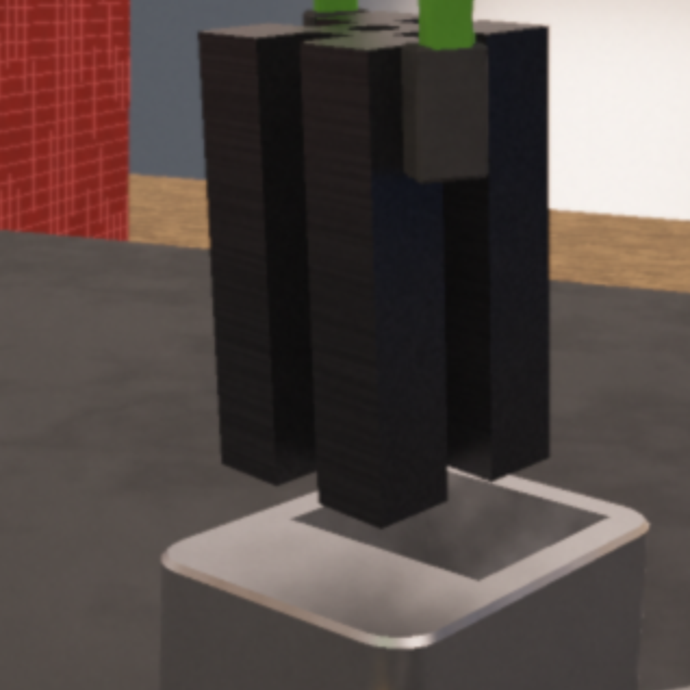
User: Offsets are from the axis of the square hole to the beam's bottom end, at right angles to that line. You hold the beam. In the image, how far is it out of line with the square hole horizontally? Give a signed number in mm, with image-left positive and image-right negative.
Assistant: +9.2 mm
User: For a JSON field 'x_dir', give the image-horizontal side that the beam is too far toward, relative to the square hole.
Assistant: left
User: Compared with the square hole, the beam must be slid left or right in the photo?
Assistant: Right
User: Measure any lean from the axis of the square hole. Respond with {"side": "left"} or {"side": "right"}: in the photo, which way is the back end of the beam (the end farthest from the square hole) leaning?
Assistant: {"side": "left"}
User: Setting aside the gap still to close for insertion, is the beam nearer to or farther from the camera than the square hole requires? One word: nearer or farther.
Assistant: nearer
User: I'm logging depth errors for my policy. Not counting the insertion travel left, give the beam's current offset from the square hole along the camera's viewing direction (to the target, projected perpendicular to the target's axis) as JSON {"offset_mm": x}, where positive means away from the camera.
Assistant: {"offset_mm": -11.4}
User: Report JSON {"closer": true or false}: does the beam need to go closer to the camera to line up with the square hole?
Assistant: {"closer": false}
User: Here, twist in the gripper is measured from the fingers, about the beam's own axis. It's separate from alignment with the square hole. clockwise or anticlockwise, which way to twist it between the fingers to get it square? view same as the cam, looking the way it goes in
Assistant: clockwise
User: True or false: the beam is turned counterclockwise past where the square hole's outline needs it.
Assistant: False
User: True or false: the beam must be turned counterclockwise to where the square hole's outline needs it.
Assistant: True
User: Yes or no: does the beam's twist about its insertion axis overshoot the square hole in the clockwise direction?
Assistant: Yes
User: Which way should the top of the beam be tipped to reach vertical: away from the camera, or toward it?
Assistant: away
